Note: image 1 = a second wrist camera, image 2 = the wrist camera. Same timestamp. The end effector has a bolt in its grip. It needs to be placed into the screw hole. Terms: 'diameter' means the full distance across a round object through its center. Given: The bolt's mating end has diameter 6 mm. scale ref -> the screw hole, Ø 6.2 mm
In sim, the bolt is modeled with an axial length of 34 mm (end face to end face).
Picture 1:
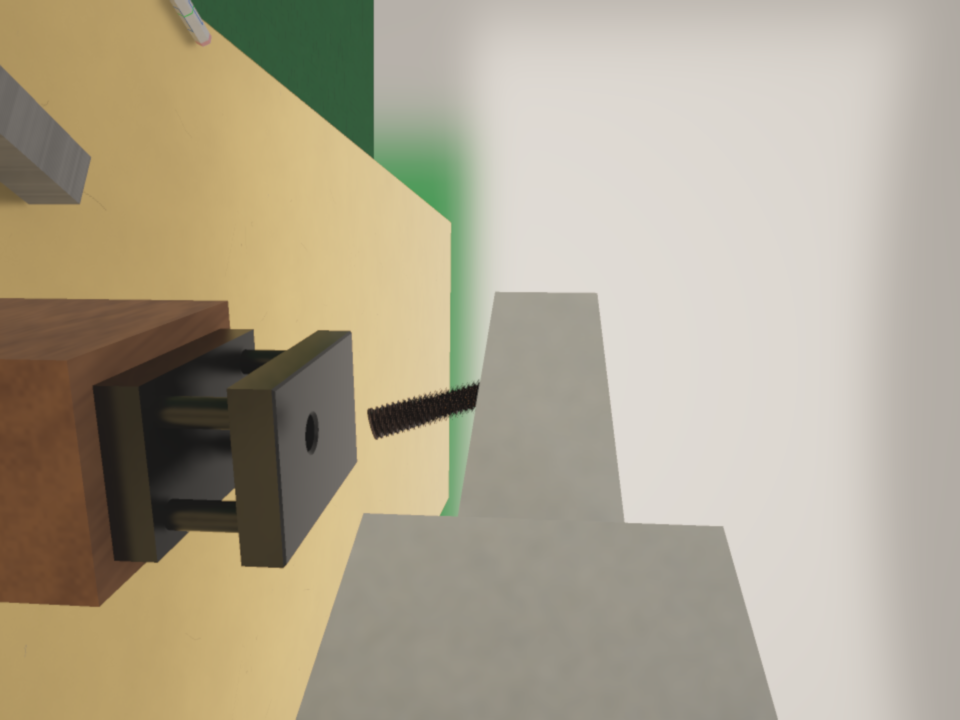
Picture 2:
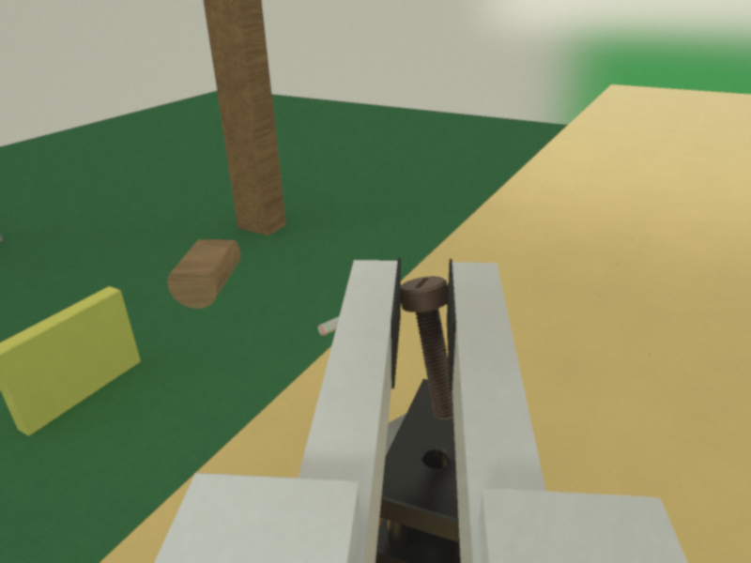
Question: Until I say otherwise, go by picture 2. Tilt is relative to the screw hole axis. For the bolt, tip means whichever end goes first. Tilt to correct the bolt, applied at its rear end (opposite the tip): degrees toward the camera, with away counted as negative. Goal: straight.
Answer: 13°
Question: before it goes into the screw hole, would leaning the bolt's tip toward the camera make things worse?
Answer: yes
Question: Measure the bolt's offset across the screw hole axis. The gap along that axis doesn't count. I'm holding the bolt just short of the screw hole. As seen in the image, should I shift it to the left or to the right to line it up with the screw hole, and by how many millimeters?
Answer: To the left, 2.0 mm
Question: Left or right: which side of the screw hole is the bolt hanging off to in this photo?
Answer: right
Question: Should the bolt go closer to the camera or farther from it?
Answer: Closer
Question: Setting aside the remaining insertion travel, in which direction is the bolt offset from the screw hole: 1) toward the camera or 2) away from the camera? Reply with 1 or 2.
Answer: 2
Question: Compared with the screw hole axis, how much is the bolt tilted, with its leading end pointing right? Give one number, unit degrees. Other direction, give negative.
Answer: 12
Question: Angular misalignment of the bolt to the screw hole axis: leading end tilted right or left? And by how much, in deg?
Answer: right, 12°
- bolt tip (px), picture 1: (371, 424)
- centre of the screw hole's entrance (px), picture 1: (312, 433)
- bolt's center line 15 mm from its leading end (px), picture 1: (454, 401)
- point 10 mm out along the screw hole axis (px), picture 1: (371, 434)
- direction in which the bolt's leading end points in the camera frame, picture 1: [-0.96, 0.26, -0.02]
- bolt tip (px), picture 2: (445, 413)
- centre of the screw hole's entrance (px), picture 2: (435, 457)
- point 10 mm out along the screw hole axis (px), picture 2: (437, 427)
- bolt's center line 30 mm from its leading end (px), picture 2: (425, 299)
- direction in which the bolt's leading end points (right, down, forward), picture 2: [0.19, 0.95, 0.25]
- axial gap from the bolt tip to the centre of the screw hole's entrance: 8.5 mm
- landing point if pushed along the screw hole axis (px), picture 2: (444, 439)
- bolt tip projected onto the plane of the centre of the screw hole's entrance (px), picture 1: (323, 423)
